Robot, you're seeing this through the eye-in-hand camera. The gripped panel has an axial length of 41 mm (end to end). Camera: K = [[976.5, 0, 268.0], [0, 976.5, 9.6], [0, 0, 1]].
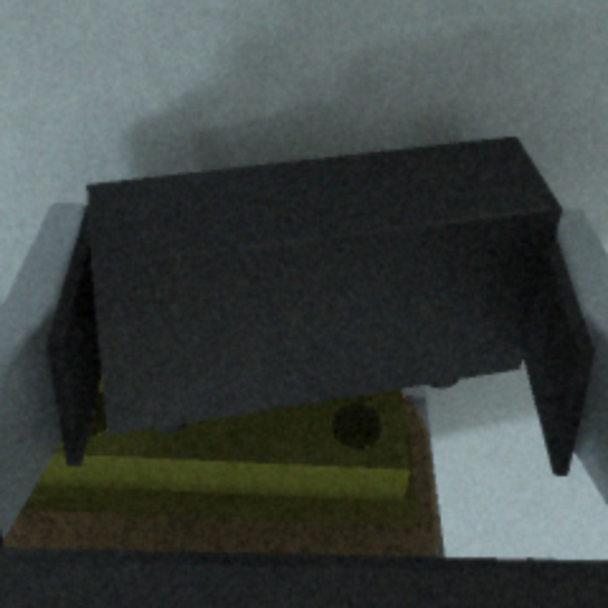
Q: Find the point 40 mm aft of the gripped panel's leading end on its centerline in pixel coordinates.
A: (323, 199)

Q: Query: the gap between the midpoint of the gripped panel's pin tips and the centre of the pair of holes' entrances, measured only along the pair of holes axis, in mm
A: 7.7 mm

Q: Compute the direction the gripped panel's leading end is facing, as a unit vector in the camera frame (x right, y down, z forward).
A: [-0.03, 0.84, 0.54]

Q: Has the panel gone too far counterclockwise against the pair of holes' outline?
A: Yes

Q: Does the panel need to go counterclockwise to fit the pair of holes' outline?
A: No

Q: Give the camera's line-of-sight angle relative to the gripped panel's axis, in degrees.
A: 36.0 degrees

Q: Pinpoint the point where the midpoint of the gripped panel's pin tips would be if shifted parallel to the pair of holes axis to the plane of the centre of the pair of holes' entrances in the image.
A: (304, 422)

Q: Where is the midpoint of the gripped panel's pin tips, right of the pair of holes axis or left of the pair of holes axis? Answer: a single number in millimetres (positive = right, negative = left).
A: 12.7

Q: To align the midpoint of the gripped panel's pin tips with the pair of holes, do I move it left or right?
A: left

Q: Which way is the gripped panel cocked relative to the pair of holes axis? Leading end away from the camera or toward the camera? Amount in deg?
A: toward, 0.1 degrees

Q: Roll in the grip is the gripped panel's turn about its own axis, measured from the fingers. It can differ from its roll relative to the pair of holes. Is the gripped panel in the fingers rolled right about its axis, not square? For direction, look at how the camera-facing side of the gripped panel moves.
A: yes

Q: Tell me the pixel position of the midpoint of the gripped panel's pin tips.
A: (307, 391)

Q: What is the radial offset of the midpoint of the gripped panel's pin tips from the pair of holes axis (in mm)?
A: 12.7 mm
